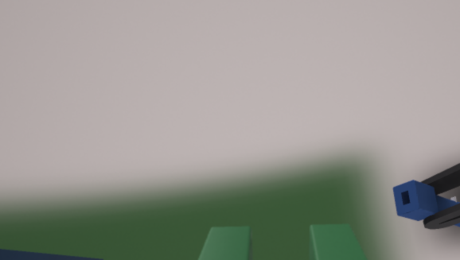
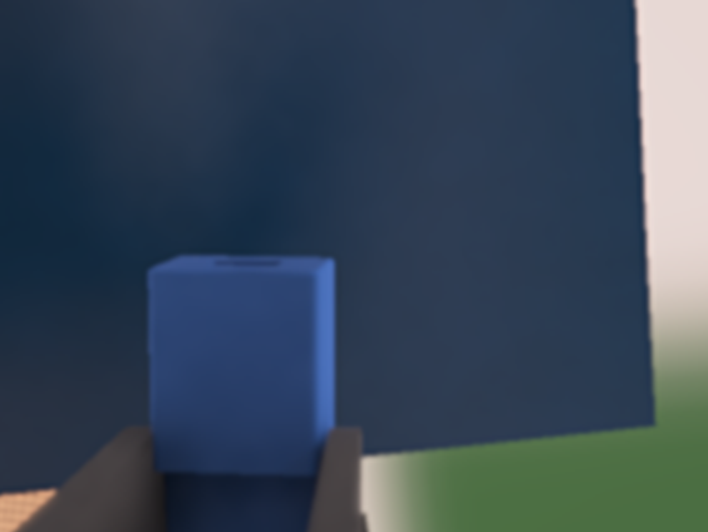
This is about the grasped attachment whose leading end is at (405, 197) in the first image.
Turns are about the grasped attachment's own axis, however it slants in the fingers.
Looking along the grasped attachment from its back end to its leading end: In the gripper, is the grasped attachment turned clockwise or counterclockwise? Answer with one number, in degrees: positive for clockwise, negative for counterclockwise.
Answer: -4
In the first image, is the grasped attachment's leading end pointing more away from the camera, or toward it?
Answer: toward
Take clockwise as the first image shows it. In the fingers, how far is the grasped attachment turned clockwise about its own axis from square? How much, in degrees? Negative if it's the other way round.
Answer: 4
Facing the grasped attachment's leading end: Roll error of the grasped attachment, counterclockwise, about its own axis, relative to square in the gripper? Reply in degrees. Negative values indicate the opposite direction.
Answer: -4
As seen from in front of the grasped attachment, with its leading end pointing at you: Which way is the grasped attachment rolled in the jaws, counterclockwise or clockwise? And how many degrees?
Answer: 4 degrees clockwise
